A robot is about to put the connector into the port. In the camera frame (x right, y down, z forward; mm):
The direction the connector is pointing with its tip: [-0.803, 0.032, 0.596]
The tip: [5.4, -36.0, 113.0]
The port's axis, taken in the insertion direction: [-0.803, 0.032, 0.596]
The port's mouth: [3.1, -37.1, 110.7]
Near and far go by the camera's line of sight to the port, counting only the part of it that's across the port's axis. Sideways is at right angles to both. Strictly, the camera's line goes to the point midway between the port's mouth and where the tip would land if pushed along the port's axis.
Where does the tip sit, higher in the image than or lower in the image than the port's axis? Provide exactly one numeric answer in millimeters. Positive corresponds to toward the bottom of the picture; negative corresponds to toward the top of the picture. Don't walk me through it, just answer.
2
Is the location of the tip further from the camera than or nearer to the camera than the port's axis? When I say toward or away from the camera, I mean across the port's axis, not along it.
Further
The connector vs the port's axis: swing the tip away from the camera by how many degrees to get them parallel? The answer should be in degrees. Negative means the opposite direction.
0
